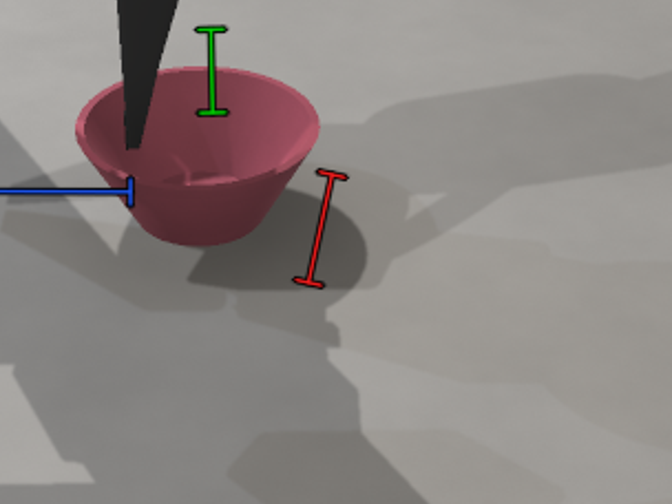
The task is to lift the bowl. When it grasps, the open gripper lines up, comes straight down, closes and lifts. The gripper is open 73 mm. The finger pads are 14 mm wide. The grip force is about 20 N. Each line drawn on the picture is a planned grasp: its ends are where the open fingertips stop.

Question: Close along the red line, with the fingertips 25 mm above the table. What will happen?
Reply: A finger hits the bowl on the way in.
